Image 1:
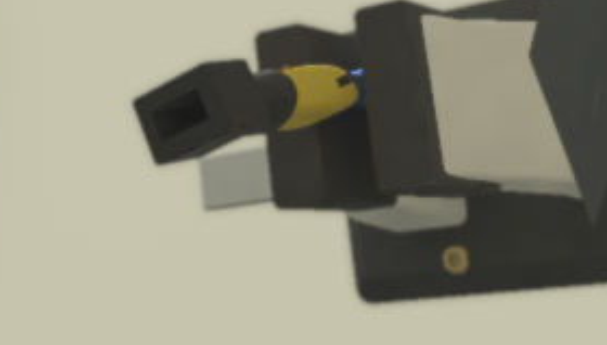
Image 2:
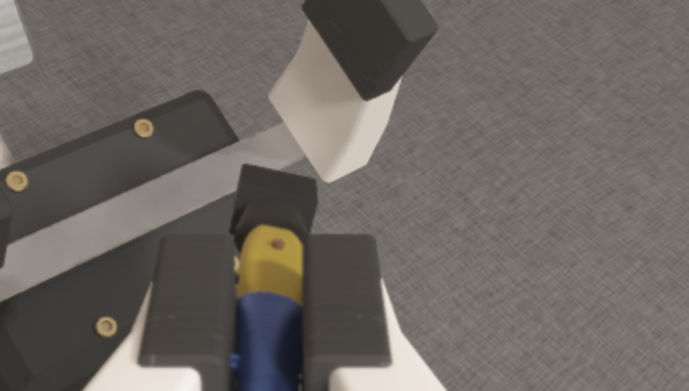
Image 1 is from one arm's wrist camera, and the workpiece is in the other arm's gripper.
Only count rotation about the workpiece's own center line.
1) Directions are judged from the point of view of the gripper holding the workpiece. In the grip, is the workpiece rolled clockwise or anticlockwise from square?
clockwise

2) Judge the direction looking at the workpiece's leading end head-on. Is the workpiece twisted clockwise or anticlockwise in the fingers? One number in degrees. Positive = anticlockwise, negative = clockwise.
13

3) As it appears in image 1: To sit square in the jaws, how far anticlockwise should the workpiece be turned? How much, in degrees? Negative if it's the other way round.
-13
